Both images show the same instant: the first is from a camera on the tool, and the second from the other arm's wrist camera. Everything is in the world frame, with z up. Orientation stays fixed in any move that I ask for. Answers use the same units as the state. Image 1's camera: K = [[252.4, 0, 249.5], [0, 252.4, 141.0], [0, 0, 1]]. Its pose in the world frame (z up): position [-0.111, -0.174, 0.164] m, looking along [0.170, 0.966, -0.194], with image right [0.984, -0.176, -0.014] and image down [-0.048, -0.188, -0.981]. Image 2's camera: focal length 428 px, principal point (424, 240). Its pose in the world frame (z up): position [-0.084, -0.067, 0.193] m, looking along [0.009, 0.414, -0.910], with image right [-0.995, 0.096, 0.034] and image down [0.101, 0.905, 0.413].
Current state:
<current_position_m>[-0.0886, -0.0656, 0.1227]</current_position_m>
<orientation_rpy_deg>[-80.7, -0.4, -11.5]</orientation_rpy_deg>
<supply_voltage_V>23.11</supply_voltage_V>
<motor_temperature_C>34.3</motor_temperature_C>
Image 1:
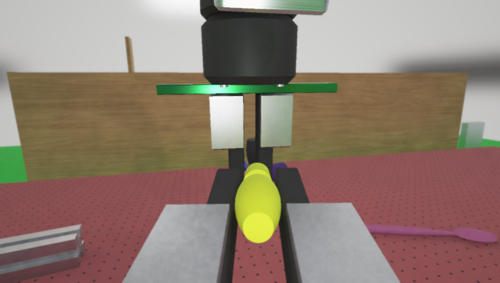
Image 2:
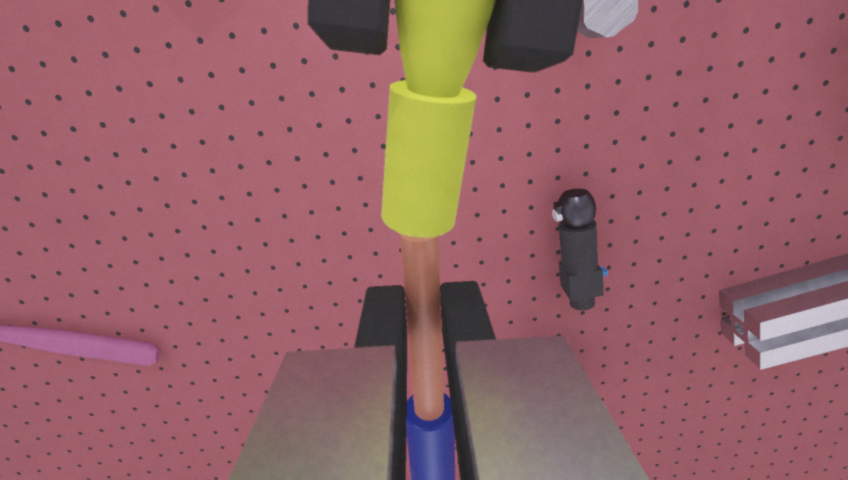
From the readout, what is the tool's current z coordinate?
0.1227 m
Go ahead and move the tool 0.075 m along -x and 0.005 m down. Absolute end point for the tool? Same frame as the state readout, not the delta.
[-0.1636, -0.0656, 0.1177]
